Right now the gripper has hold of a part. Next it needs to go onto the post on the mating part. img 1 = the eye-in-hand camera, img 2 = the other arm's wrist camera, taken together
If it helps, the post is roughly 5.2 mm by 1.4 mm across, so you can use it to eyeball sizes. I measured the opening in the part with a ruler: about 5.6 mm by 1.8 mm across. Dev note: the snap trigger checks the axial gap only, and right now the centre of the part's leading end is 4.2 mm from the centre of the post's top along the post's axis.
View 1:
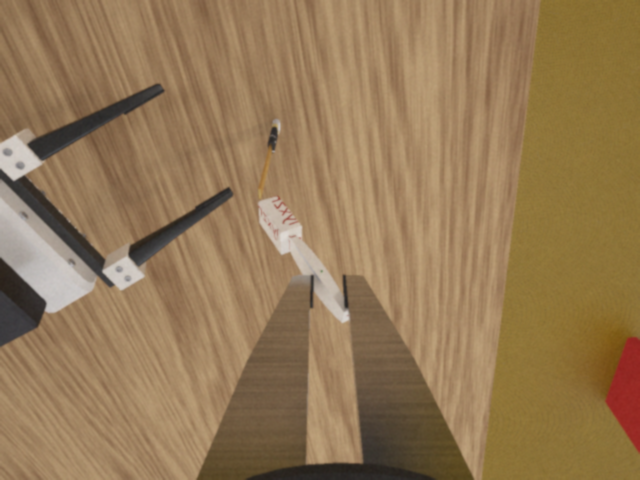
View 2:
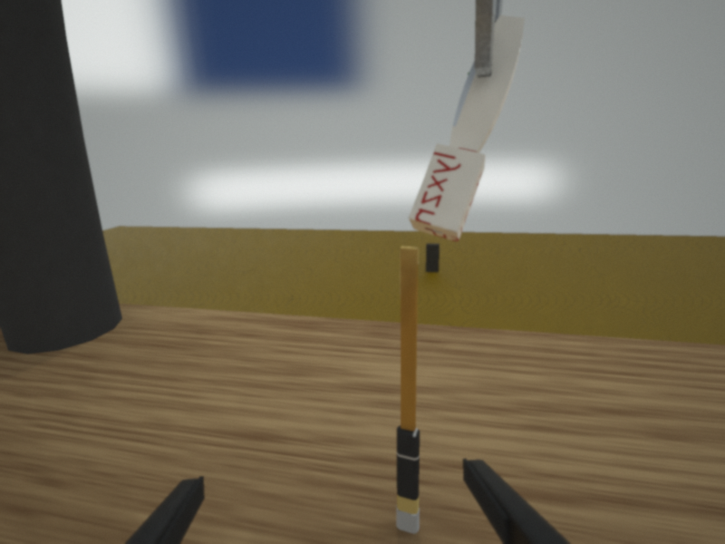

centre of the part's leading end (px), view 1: [268, 209]
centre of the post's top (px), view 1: [259, 194]
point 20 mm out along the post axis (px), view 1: [254, 214]
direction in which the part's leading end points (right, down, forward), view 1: [-0.50, -0.64, 0.58]
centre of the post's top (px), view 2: [409, 247]
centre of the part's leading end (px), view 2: [433, 230]
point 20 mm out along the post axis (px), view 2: [409, 177]
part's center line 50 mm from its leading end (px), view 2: [489, 79]
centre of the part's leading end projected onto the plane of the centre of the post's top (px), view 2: [433, 244]
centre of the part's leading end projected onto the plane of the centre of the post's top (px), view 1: [269, 205]
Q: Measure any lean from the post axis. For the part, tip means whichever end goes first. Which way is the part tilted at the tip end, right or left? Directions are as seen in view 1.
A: Left
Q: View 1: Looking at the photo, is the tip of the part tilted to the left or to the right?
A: To the left.
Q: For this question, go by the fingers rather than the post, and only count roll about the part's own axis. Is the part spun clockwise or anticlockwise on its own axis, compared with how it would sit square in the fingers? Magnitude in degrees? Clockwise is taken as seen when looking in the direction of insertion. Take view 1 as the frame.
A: clockwise, 4°
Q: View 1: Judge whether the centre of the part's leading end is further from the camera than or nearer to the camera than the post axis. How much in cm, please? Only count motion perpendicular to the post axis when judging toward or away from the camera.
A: further, 0.5 cm
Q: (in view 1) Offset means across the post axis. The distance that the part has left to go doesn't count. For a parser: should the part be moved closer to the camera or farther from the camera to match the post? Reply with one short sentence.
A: It should be moved closer to the camera.
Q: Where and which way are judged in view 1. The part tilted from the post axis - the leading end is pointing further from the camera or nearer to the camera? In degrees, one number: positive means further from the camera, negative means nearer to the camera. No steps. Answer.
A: -6
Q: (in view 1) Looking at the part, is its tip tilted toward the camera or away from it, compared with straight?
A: toward
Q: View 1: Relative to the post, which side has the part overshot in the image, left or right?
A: Right
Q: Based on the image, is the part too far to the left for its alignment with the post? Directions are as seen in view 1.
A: No
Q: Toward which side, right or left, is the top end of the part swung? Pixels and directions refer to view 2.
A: right
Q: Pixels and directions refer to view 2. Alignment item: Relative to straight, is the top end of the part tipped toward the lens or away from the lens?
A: The top end is tipped 28° away from the lens.
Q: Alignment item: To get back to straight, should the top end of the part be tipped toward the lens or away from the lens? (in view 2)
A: The top end should be tipped 28° toward the lens.
